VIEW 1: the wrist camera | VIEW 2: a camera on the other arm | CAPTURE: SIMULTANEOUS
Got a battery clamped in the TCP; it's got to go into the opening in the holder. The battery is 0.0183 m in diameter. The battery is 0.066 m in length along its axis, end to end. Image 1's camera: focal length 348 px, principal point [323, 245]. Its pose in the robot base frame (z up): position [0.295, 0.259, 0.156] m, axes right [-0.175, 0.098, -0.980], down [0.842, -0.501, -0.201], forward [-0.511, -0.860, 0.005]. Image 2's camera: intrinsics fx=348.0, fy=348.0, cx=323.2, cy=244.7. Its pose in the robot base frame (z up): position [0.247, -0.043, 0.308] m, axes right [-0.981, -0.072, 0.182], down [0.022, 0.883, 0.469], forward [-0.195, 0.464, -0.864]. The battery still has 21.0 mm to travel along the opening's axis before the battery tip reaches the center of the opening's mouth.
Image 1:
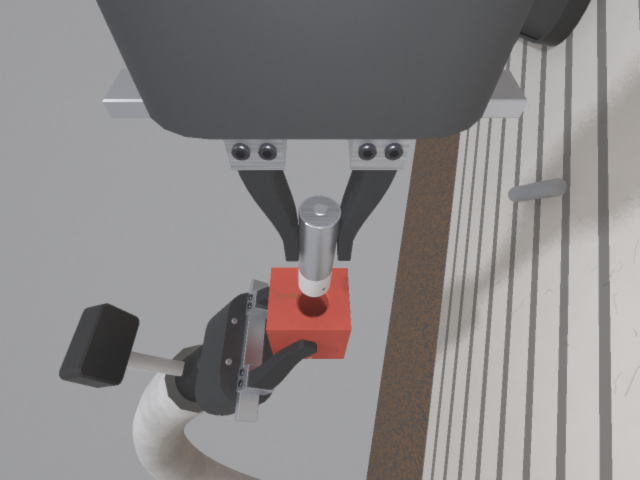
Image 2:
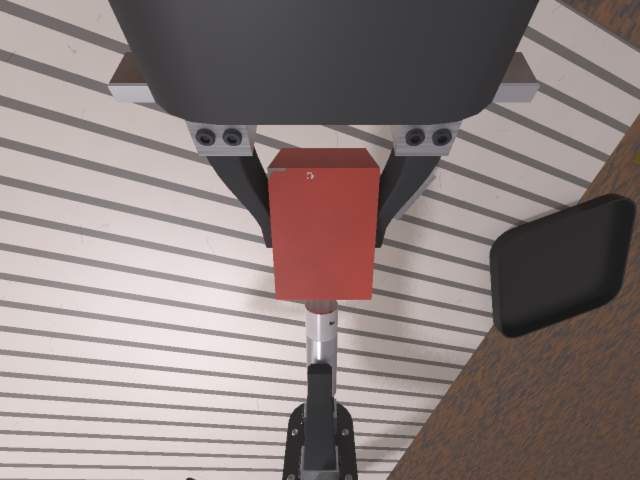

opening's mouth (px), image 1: [313, 301]
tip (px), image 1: [314, 282]
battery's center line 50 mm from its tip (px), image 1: [318, 231]
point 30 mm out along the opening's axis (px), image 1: [313, 278]
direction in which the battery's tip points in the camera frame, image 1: [-0.06, 0.56, 0.82]
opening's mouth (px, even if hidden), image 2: [317, 270]
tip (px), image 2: [321, 304]
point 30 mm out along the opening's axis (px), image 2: [317, 317]
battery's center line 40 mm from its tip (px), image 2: [321, 359]
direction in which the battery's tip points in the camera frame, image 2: [0.00, -0.90, -0.43]
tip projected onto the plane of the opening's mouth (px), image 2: [321, 270]
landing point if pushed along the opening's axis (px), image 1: [313, 298]

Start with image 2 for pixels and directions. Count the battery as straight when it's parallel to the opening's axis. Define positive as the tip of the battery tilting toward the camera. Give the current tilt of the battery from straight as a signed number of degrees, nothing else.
2

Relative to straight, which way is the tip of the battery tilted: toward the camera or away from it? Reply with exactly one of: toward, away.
toward

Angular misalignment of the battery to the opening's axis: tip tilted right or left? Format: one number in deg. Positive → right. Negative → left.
0

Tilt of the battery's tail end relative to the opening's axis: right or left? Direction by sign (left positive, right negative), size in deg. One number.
0

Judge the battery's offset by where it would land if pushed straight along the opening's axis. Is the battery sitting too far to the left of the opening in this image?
No

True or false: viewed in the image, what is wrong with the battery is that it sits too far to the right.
True

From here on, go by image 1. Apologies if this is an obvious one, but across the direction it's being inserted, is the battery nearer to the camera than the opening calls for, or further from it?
further

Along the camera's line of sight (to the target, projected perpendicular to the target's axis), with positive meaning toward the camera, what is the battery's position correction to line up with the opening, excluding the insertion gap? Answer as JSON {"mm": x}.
{"mm": 2.1}
